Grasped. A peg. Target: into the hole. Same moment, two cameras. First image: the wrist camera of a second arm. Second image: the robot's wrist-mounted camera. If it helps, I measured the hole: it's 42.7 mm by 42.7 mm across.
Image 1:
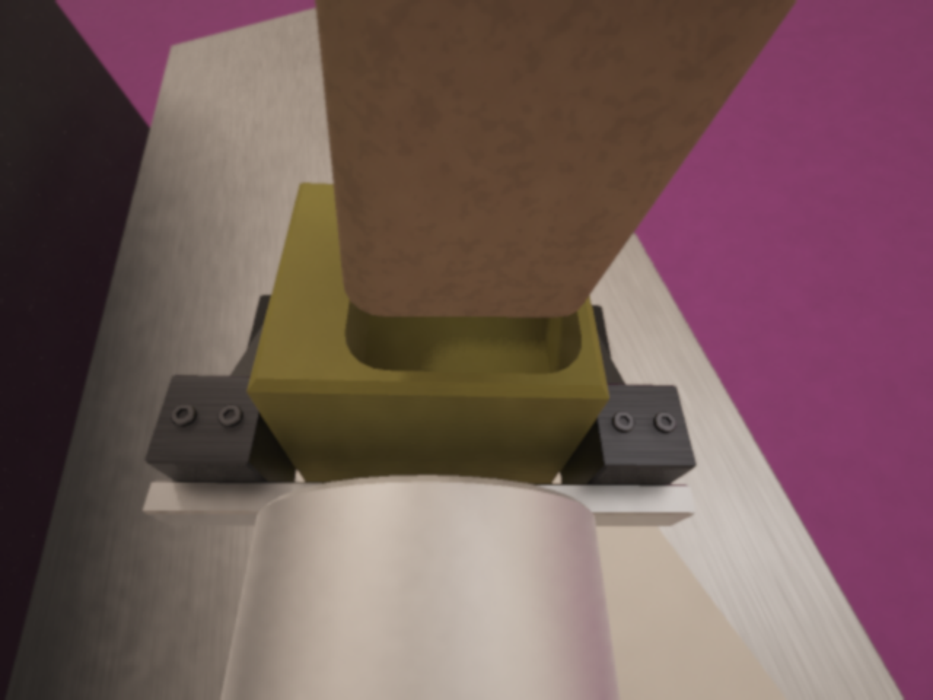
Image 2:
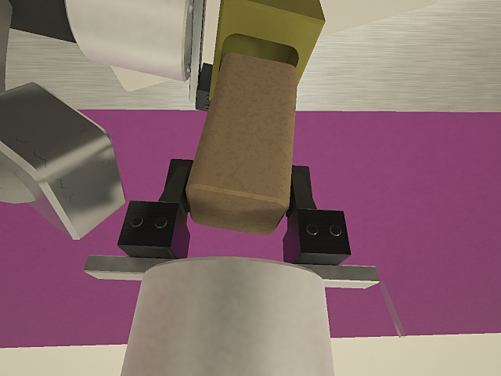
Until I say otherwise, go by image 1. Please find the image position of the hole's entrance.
[464, 277]

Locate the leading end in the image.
[461, 221]

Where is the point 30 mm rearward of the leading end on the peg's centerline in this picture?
[501, 50]

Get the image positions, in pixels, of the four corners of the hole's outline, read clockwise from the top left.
[363, 198], [559, 206], [588, 375], [339, 369]

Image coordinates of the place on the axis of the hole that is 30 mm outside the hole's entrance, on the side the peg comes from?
[478, 138]

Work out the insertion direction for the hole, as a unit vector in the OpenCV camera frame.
[-0.07, 0.54, 0.84]

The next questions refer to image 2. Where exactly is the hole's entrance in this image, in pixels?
[255, 75]

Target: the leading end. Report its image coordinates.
[256, 88]

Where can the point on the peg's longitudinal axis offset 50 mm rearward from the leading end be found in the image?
[243, 162]

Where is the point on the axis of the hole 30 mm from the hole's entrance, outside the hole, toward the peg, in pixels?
[255, 110]

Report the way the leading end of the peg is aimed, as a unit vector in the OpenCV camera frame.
[0.13, -0.86, 0.49]

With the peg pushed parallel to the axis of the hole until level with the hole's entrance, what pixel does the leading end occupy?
[256, 73]

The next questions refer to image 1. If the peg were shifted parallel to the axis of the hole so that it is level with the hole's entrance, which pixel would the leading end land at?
[457, 275]

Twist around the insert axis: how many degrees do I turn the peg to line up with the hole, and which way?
5°, clockwise

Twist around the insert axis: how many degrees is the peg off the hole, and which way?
5°, counterclockwise

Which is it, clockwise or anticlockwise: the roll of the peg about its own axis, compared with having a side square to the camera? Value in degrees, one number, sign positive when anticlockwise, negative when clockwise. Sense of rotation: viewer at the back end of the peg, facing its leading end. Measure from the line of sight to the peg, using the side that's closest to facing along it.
15

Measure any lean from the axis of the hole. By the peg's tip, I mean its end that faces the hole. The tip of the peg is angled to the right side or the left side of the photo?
It is angled to the left side.

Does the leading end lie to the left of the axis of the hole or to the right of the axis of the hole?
Left

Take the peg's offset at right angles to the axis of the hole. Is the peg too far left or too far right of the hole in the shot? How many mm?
Left, 1.4 mm

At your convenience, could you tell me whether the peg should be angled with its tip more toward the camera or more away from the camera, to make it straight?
Toward

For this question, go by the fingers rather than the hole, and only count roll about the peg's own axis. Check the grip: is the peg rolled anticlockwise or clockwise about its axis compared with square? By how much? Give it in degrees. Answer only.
Clockwise, 4 degrees
